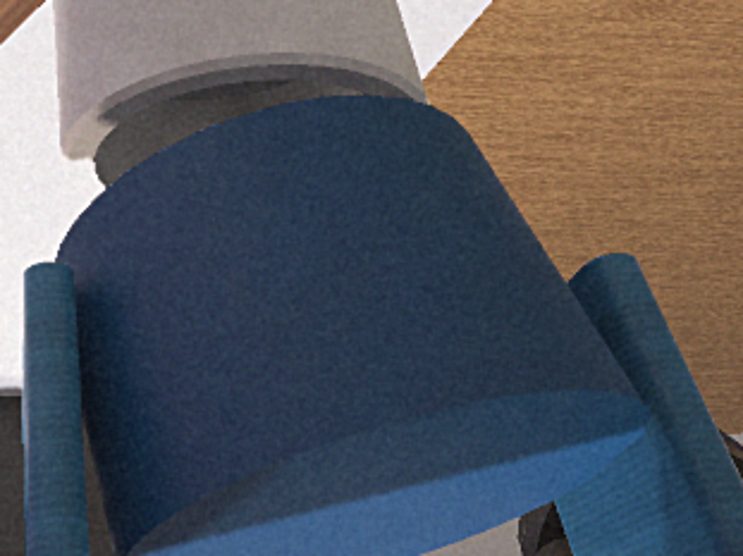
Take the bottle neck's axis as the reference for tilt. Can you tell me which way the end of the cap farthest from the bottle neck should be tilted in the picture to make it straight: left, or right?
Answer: Left
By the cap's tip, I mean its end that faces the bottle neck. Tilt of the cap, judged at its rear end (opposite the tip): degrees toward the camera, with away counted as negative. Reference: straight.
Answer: 7°
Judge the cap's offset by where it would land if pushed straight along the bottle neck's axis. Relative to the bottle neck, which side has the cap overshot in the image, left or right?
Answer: Right
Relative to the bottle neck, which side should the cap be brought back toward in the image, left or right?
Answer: Left
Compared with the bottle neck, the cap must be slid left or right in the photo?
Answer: Left
